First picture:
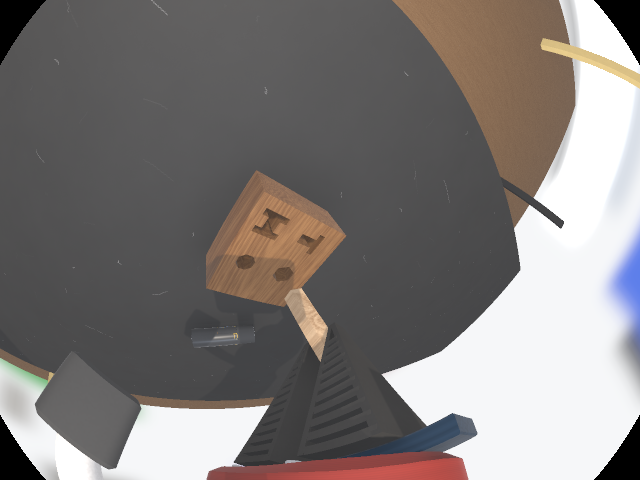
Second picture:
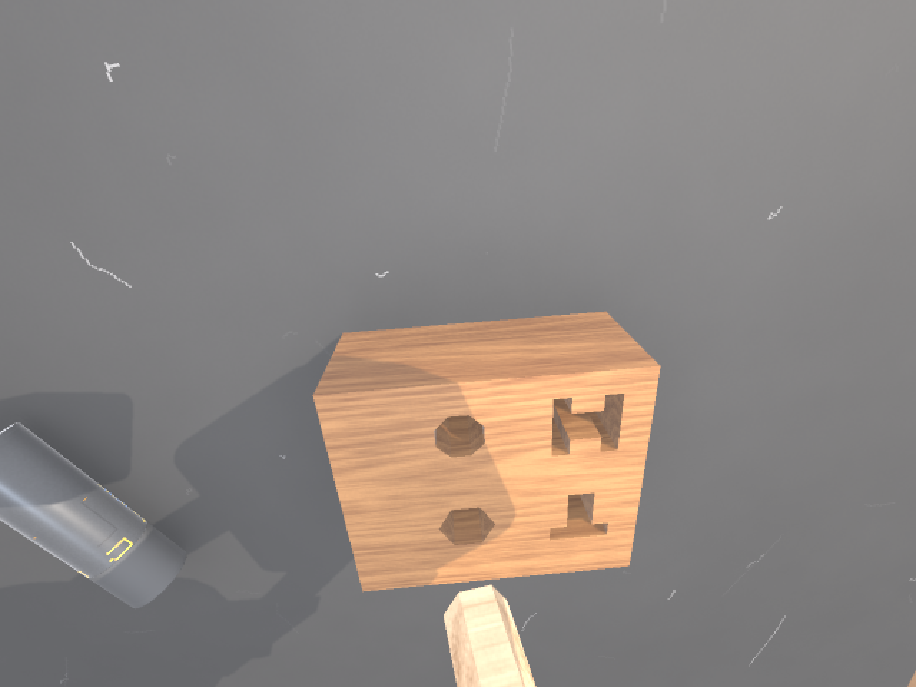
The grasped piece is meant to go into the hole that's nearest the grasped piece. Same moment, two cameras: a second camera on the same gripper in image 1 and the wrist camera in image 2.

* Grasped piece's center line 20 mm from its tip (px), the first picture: (307, 317)

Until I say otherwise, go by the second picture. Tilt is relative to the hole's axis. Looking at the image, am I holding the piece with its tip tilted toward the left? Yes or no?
Yes
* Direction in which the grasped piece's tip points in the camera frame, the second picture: [-0.22, -0.41, 0.89]

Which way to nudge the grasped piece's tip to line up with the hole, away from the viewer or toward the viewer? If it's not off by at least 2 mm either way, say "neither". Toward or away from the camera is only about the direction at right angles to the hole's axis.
Toward

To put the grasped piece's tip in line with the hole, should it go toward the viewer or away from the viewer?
Toward
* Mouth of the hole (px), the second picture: (467, 526)
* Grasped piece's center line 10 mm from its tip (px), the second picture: (487, 651)
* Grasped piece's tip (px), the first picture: (295, 296)
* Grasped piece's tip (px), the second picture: (475, 607)
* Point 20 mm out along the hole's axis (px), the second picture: (473, 596)

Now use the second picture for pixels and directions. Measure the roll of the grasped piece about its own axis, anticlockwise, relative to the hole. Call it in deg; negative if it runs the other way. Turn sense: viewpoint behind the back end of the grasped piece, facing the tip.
-2
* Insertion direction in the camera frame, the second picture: [-0.05, -0.43, 0.90]
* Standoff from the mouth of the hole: 20.6 mm
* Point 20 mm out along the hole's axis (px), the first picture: (290, 295)
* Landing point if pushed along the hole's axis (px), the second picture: (469, 534)
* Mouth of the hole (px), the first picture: (283, 274)
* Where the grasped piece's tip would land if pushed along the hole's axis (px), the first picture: (286, 275)
